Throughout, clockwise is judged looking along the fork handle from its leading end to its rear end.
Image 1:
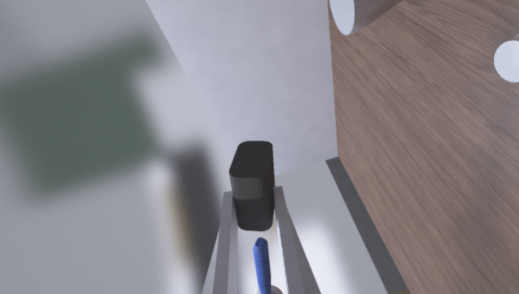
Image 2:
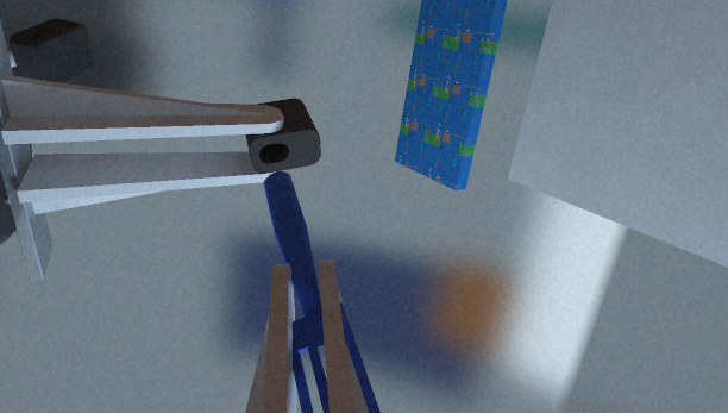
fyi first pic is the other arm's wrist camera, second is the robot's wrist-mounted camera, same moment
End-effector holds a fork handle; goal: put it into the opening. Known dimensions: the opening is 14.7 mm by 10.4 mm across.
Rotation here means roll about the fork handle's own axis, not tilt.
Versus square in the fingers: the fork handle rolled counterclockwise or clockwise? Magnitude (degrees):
14 degrees clockwise
